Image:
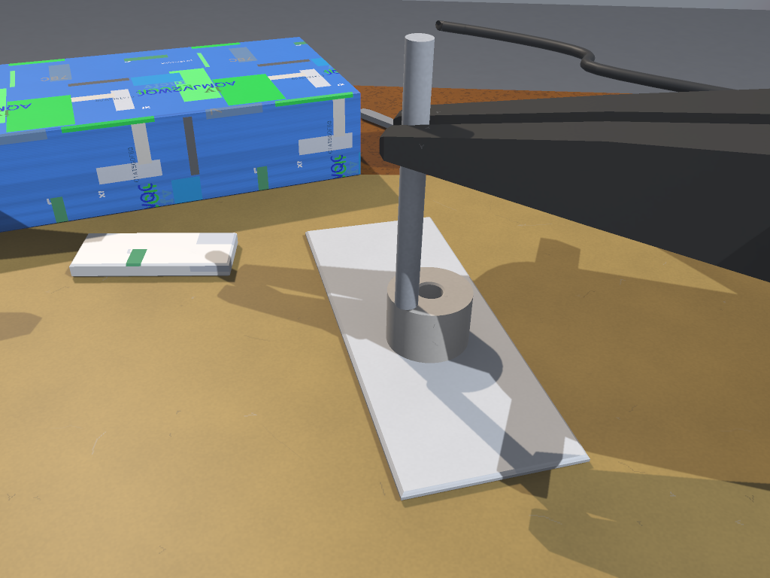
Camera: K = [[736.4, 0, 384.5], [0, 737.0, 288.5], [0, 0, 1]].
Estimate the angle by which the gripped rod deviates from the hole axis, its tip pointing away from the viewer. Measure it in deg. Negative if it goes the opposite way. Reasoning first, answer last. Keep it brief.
If it were straight, the gripped rod would be seen about 55° from end-on
It's seen about 54° from end-on
Its upper end leans 55 - 54 = 1° toward the viewer, so its tip points away from the viewer
Final answer: +1
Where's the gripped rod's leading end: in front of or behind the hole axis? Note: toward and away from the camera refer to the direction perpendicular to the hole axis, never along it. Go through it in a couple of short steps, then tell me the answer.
Tip at (406, 302), hole at (430, 290)
Gap along the axis ≈ 1.2 mm
Pushed straight in, it lands at (406, 306)
Its miss has a component of 18.0 px toward the viewer
Scale that way ≈ 2.34 px/mm
Offset = 18.0 / 2.34 = 7.7 mm
Final answer: In front
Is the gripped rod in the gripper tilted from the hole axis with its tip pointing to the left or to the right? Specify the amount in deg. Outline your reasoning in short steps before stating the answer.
Tip at (406, 302)
50 mm back along its center line: (416, 101)
If it were straight, that would be at (414, 100)
The difference has a component of 1.9 px to the right
At about 4.96 px/mm, that's 1.9 / 4.96 = 0.4 mm
Its upper end leans asin(0.4 / 50) = 0° that way
Final answer: 0°
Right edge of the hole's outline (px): (443, 290)
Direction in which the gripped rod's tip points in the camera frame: [-0.02, 0.82, 0.57]
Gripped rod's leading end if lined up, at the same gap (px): (430, 286)
